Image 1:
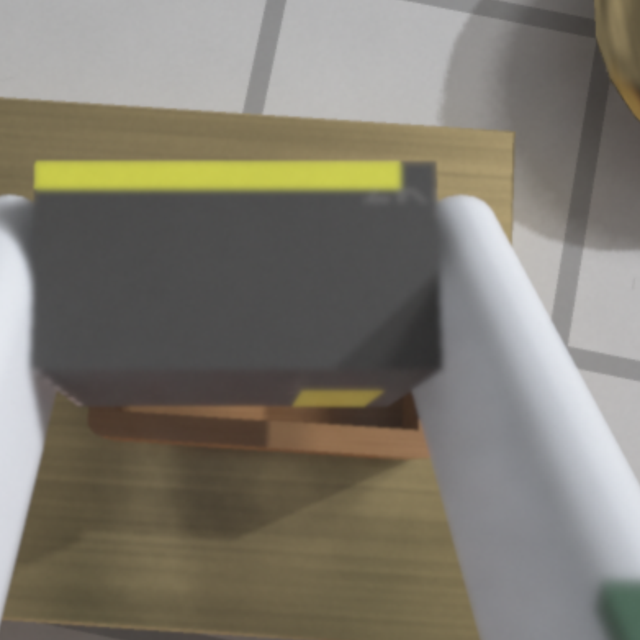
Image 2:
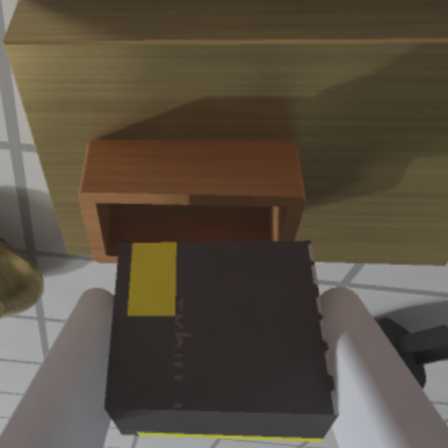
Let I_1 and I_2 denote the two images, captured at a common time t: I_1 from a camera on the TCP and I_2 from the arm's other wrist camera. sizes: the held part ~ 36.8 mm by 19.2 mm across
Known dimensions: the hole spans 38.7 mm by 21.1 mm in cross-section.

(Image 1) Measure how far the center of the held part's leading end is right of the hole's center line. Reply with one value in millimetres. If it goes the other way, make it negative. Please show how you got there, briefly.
Leading end at (233, 326), hole at (271, 338)
Gap along the axis ≈ 7.7 mm
Pushed straight in, it lands at (232, 335)
Its miss has a component of 39.9 px left
Scale that way ≈ 7.78 px/mm
Offset = 39.9 / 7.78 = 5.1 mm
=> -5.1
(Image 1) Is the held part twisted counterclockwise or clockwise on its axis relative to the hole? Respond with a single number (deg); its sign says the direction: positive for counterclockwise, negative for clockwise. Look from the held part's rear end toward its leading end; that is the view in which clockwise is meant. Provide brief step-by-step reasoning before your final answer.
Across its leading end, its midline runs from (80, 326) to (385, 326)
Matched to the hole, that would run from (81, 316) to (385, 336)
So it's rolled about 4° counterclockwise
=> 4
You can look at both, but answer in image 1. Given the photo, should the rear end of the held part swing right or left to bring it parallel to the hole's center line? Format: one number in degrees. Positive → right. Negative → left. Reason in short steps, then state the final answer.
Leading end at (233, 326)
30 mm back along its center line: (235, 266)
If it were straight, that would be at (238, 277)
The difference has a component of 2.7 px left
At about 10.98 px/mm, that's 2.7 / 10.98 = 0.2 mm
Its rear end leans asin(0.2 / 30) = 0° that way
=> 0
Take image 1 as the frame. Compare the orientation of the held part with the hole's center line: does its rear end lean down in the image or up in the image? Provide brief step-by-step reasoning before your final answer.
Leading end at (233, 326)
30 mm back along its center line: (235, 266)
If it were straight, that would be at (238, 277)
The difference has a component of 11.7 px up in the image
At about 10.81 px/mm, that's 11.7 / 10.81 = 1.1 mm
Its rear end leans asin(1.1 / 30) = 2° that way, so its leading end points down in the image
=> up
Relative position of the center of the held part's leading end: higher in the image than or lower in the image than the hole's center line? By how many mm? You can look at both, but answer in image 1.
higher, 0.4 mm
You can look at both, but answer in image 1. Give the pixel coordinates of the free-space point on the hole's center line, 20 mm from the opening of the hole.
(282, 313)
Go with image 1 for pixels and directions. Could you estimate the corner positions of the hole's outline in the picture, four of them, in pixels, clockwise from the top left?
(128, 247), (425, 267), (419, 430), (115, 410)
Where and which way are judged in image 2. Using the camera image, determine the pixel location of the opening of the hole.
(189, 233)
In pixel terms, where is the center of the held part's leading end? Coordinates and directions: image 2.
(213, 265)
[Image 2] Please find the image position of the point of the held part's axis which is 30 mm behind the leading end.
(218, 420)
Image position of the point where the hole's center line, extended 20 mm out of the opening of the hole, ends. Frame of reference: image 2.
(187, 320)
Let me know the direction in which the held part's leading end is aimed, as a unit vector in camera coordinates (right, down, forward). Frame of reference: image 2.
[0.06, -0.79, 0.61]
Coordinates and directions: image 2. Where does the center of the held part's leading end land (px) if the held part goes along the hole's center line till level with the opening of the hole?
(212, 234)
